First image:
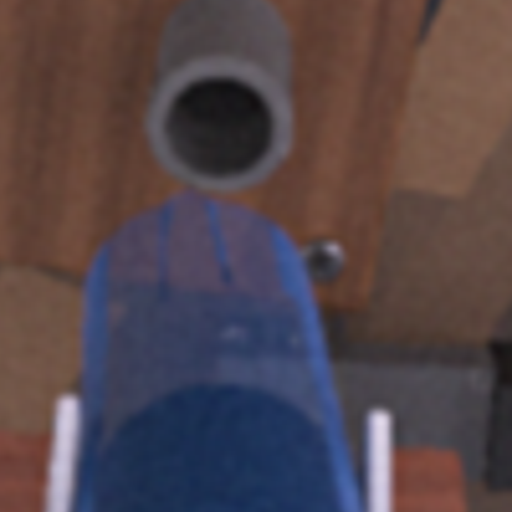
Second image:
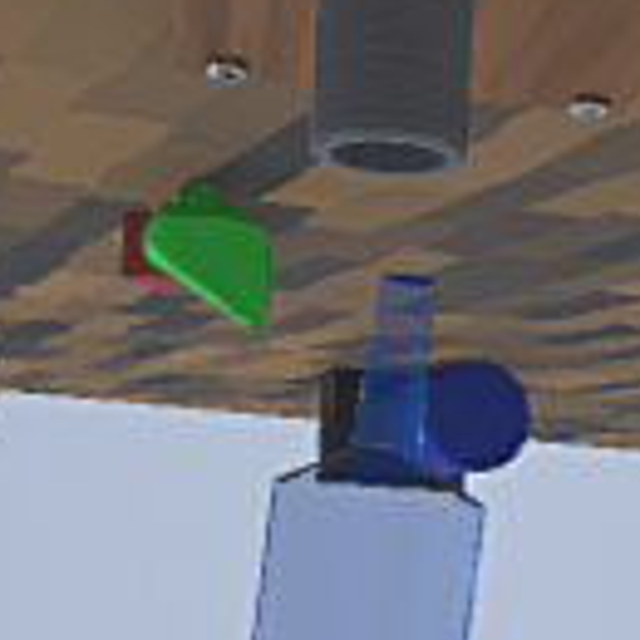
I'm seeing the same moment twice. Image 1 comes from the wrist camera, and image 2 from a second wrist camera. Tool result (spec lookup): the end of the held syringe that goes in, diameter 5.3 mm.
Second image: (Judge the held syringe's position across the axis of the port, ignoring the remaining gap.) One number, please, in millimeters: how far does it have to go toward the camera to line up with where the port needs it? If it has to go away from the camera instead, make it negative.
-4 mm
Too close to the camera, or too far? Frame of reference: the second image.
Too close.
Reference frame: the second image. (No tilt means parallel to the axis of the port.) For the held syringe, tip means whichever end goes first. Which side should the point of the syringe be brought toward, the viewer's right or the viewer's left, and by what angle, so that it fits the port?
The viewer's left, 5°
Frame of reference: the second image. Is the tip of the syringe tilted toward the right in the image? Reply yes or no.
yes
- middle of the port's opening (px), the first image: (219, 127)
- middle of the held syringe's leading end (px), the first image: (189, 214)
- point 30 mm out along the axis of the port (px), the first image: (207, 280)
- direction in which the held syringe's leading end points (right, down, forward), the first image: [-0.12, -0.36, 0.93]
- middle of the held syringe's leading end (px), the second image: (409, 278)
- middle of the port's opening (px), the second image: (388, 157)
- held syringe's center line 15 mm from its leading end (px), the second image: (382, 477)
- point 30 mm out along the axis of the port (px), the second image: (368, 545)
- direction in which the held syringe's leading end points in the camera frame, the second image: [0.13, -0.99, 0.01]
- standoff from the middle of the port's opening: 10 mm
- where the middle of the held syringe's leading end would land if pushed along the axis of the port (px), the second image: (415, 146)
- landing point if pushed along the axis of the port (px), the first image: (194, 168)
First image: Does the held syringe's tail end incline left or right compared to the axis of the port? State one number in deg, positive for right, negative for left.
5
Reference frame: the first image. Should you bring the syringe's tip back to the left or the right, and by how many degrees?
The right, 5°
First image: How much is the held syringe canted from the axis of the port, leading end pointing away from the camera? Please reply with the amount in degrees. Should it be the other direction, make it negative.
1
